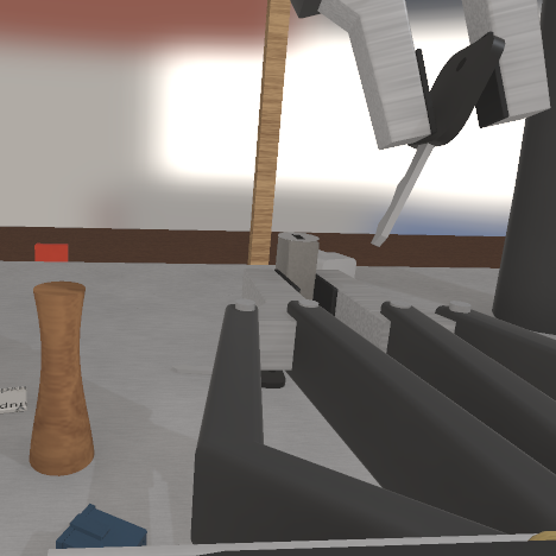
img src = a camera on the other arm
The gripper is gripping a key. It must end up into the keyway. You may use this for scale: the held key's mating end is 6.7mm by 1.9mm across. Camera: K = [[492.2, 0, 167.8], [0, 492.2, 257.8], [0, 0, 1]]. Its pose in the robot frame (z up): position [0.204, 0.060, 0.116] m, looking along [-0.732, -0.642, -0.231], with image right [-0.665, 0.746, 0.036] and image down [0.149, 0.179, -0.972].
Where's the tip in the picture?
(374, 245)

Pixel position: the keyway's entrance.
(298, 236)

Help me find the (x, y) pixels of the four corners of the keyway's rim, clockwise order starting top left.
(290, 234), (299, 234), (306, 239), (297, 239)

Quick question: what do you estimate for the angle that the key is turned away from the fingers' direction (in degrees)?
35.9

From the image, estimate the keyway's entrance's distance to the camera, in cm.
16.1 cm

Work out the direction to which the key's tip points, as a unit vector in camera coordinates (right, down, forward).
[-0.40, 0.90, 0.16]

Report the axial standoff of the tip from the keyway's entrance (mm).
2

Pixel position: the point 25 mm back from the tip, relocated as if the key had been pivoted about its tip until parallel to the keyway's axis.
(388, 153)

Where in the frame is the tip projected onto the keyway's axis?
(299, 229)

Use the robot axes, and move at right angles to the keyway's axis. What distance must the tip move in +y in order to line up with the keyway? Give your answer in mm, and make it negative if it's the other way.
-24

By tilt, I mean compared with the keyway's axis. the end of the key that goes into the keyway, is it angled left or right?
left

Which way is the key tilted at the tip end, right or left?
Left

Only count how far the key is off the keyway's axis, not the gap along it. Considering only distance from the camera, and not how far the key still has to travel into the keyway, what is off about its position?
It is too close to the camera

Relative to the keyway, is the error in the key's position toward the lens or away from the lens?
Toward the lens

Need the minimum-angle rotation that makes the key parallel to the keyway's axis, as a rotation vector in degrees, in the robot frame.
[13, 18, -1]

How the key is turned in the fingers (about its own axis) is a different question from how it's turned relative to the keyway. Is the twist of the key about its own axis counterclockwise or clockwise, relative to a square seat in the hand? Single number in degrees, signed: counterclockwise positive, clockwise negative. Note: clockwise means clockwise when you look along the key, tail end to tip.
0.6

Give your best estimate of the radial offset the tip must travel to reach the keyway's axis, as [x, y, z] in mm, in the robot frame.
[-2.3, -24.4, 0.6]

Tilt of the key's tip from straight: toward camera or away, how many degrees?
Toward, 12.1°

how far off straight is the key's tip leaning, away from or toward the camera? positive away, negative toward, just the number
-12.1°

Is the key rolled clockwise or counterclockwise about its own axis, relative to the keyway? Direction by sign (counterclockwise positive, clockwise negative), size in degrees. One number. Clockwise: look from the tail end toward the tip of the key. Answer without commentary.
-8.4
